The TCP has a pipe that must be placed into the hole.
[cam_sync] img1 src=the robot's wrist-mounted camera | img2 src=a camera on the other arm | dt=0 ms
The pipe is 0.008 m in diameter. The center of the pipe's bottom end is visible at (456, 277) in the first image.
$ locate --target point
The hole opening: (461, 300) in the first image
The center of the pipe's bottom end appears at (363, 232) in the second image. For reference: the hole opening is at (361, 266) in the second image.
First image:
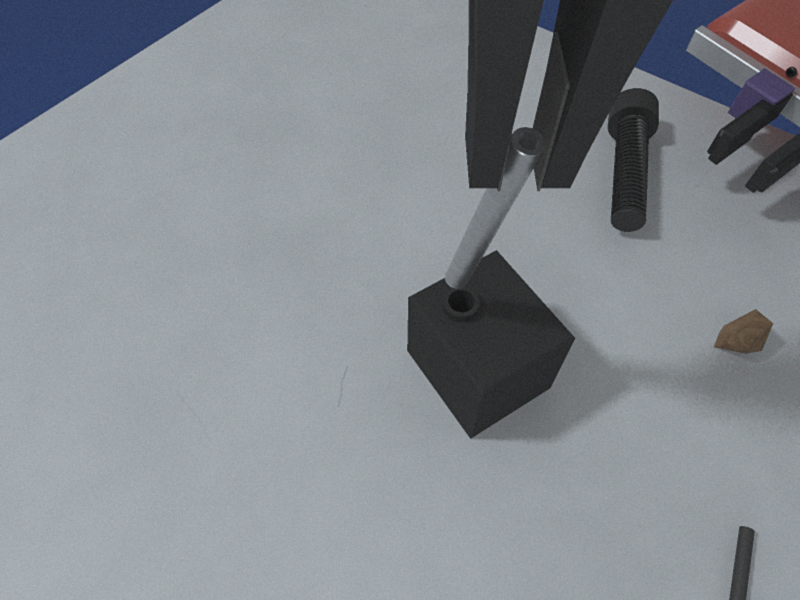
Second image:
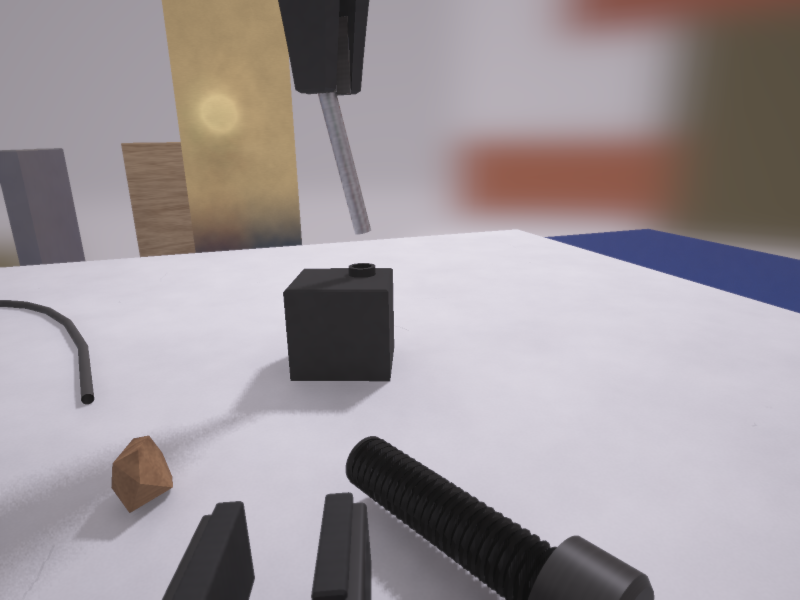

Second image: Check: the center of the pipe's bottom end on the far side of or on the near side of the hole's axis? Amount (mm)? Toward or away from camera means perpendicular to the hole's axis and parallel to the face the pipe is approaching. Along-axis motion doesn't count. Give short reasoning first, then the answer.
The second image: tip at (363, 232), hole at (361, 266)
The first image: tip at (456, 277), hole at (461, 300)
Let g be the gap along the axis, d the offset away from the second image's camera, and s the offset to the right in the second image
s ≈ 1.2 mm
In the second image it looks 16.0 mm out along the axis: 0.97 g + 0.23 d = 16.0
In the first image it looks 7.4 mm out along the axis: 0.54 g - 0.64 d + 0.55 s = 7.4
Solving: g = 15.8 mm, d = 2.8 mm
Final answer: 2.8 mm to the far side
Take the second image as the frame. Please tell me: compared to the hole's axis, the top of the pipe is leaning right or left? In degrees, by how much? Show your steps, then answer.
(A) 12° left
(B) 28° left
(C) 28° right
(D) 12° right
Tip at (363, 232)
50 mm back along its center line: (335, 123)
If it were straight, that would be at (359, 120)
The difference has a component of 24.4 px left
At about 2.25 px/mm, that's 24.4 / 2.25 = 10.8 mm
Its top leans asin(10.8 / 50) = 12° that way, so its tip points right
Final answer: A
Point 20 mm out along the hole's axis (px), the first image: (466, 268)
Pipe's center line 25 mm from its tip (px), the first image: (475, 243)
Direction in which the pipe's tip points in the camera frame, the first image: [-0.13, 0.38, 0.92]
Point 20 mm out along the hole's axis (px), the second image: (360, 224)
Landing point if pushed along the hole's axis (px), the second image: (364, 264)
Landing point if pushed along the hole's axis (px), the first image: (453, 303)
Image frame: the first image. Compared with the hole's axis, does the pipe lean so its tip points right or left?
Left
